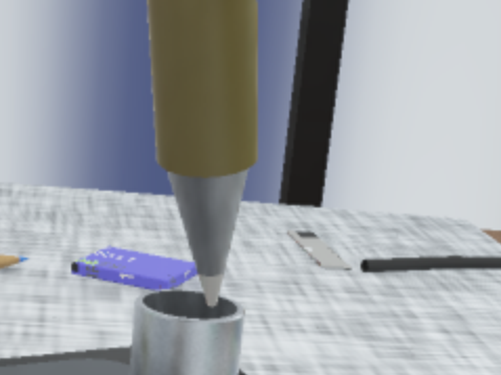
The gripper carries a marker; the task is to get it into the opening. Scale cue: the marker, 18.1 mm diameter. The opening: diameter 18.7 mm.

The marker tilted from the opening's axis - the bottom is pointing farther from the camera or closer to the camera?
Farther

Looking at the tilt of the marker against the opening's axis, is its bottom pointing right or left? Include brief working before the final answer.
Bottom at [212, 304]
50 mm back along its center line: [203, 44]
If it were straight, that would be at [238, 33]
The difference has a component of 33.8 px left
At about 5.8 px/mm, that's 33.8 / 5.8 = 5.8 mm
Its top leans asin(5.8 / 50) = 7° that way, so its bottom points right
So: Right

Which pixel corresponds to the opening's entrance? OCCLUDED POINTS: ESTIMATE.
[190, 304]

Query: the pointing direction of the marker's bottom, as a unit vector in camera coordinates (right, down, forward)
[0.01, 0.82, 0.58]

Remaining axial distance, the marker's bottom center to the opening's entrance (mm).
1.3 mm

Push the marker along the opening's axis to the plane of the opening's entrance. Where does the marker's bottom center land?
[211, 310]
